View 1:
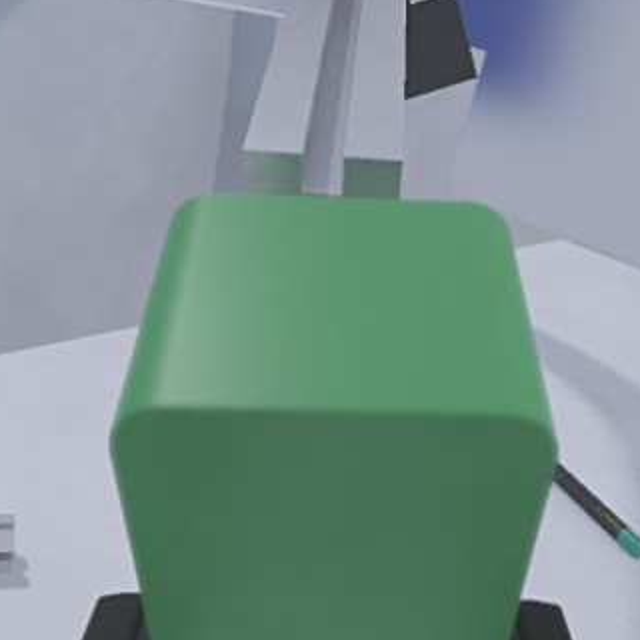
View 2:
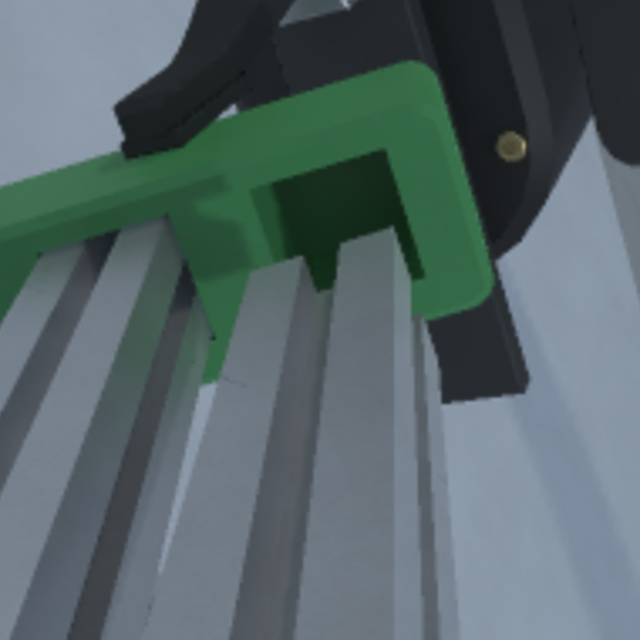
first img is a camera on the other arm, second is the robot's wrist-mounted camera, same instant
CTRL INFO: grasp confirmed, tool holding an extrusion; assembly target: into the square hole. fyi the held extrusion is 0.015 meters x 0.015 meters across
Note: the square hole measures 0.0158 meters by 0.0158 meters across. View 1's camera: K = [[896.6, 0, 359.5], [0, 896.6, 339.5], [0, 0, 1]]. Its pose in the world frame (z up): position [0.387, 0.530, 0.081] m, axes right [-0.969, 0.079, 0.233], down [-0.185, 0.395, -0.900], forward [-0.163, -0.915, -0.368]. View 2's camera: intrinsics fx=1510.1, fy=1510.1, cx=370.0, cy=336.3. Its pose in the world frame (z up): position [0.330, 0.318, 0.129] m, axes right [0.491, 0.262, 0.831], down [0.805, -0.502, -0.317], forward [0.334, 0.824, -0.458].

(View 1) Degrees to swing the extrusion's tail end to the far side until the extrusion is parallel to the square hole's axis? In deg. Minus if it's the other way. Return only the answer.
-0.6
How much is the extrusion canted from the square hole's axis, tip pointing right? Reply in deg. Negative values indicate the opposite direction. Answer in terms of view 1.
-2.7
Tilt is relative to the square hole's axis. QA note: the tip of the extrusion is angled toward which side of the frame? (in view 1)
Left
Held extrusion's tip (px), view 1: [320, 222]
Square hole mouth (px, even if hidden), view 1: [348, 347]
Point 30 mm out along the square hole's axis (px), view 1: [350, 163]
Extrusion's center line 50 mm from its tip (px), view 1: [348, 29]
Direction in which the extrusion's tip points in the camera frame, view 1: [-0.05, 0.65, -0.76]
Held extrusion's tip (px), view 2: [345, 317]
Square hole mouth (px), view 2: [338, 234]
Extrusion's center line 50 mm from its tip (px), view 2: [324, 549]
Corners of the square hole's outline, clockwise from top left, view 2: [248, 189], [385, 148], [426, 277], [293, 316]
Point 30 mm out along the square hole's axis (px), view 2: [335, 335]
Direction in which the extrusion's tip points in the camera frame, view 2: [0.01, -0.34, 0.94]
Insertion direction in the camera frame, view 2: [-0.01, -0.38, 0.93]
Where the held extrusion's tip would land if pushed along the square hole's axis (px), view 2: [346, 257]
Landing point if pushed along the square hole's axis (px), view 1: [313, 346]
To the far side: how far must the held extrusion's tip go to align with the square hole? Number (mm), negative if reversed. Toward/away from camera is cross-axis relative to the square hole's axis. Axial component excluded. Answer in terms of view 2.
-2.7
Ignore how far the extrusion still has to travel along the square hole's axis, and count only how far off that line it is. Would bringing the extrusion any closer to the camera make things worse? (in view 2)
No
